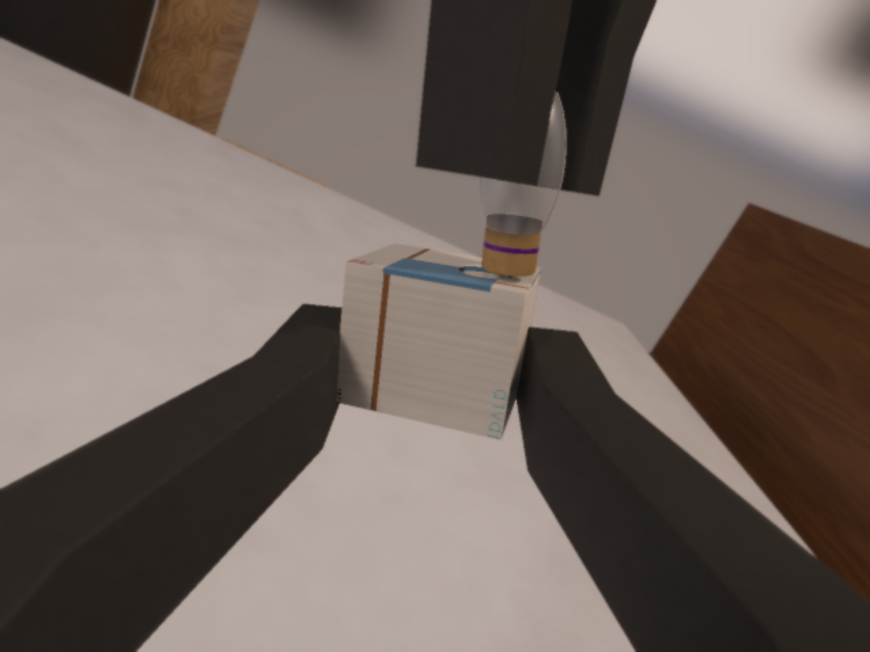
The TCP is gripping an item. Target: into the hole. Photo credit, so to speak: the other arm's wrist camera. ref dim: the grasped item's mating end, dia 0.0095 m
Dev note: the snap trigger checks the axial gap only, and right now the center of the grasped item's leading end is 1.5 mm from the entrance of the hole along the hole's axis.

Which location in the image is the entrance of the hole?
(485, 272)

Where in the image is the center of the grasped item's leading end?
(507, 269)

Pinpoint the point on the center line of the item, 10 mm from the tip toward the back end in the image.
(515, 212)

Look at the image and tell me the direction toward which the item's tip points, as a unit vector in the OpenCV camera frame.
[-0.09, 0.94, 0.32]

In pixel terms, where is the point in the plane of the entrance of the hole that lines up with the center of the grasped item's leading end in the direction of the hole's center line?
(506, 278)
